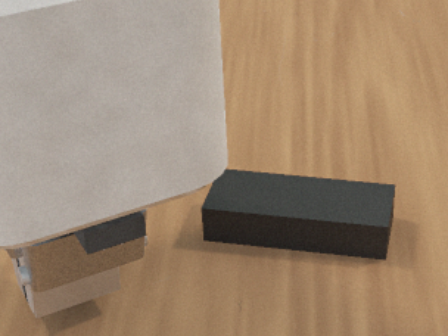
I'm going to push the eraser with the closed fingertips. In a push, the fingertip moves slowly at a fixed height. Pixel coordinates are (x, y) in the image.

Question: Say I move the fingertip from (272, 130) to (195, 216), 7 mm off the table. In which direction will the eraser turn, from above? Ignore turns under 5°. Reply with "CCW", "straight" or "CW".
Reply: CCW
